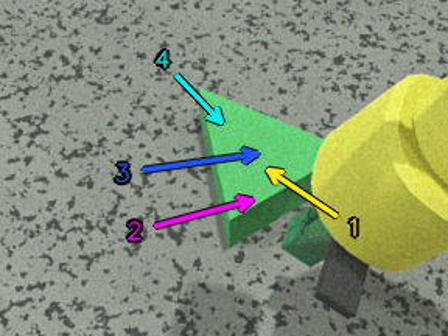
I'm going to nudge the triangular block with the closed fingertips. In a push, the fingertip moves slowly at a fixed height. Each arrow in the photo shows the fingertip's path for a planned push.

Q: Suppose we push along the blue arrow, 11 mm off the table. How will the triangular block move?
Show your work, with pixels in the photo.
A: The push goes from [144, 169] to [256, 153].
In the photo, it goes mostly right.
The center of mass is at [258, 164].
The push's line passes above the center of mass.
Pushing right, above the center of mass, turns it clockwise.
Answer: It slides, and turns clockwise by about 30° (seen from above).
